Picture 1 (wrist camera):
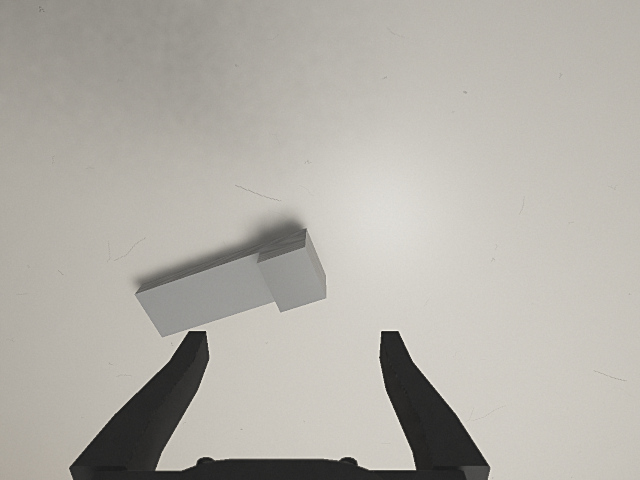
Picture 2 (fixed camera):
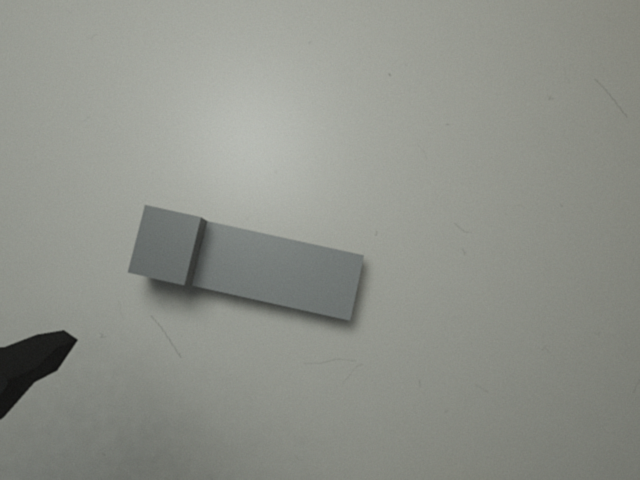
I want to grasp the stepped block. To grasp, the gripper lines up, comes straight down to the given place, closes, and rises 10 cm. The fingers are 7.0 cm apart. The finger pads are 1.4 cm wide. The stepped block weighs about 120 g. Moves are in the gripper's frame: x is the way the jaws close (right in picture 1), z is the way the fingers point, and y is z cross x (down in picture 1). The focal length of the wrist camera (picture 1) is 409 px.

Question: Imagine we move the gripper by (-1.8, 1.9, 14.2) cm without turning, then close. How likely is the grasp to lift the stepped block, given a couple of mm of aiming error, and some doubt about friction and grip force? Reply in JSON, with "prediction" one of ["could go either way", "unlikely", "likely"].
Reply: {"prediction": "unlikely"}

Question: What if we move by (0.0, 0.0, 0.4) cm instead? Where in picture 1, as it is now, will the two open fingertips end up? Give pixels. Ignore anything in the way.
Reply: (210, 339) and (378, 339)

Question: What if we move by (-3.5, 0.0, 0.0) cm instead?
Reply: (122, 345) and (294, 345)

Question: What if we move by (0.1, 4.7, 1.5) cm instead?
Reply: (228, 403) and (371, 403)

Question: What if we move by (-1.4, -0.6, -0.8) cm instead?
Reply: (165, 345) and (348, 345)
